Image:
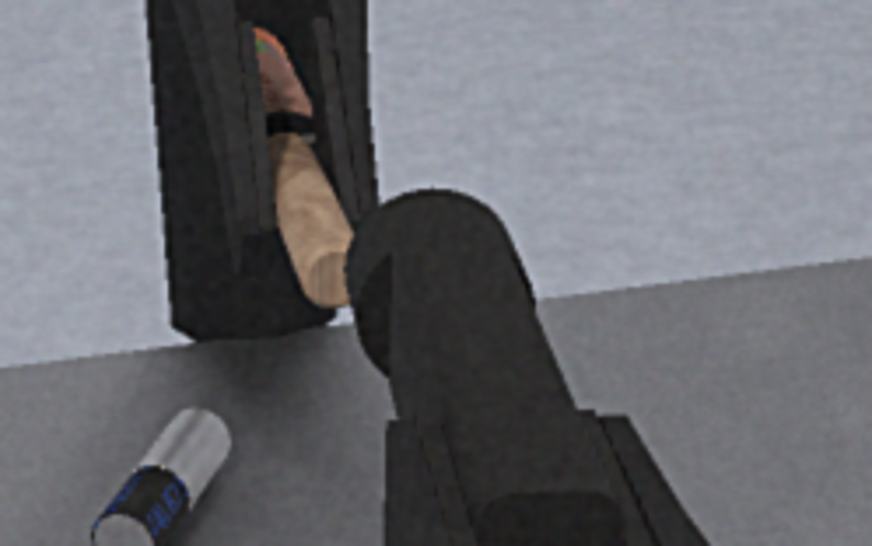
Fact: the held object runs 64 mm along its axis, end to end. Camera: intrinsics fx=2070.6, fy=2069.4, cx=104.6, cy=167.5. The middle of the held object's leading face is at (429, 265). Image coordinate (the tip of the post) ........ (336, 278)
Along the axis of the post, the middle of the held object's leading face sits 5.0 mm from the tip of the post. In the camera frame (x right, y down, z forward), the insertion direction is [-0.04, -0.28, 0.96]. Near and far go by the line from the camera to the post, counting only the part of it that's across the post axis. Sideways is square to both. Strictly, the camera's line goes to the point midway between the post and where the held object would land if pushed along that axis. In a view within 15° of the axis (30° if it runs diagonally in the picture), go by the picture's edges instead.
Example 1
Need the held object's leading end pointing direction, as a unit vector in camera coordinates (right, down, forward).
[0.00, -0.37, 0.93]
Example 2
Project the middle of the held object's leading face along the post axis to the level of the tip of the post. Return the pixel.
(420, 250)
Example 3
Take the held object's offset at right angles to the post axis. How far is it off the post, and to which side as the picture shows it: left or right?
9.5 mm to the right
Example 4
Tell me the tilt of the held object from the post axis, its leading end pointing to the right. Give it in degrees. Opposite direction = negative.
5
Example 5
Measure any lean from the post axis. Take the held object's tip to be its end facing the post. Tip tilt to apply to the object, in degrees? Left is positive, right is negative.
+5°
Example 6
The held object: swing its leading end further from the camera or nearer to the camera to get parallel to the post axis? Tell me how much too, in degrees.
further, 4°
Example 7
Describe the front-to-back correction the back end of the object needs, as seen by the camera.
Leaning toward the camera
